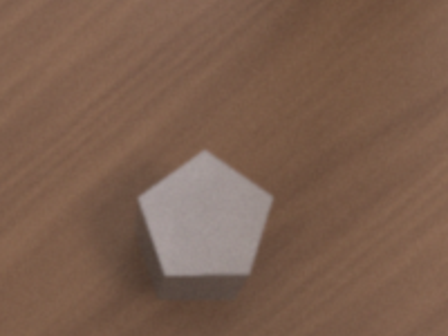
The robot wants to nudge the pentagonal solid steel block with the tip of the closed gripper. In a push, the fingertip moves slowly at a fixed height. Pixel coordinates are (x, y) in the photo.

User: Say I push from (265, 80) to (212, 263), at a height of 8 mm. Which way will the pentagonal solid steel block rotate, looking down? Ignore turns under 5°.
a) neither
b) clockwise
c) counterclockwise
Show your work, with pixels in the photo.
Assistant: In the photo, it goes mostly down.
The center of mass is at (200, 234). Projected to the push's height, it's at (197, 242).
The push's line passes right of the center of mass.
Pushing down, right of the center of mass, turns it clockwise.
Answer: b
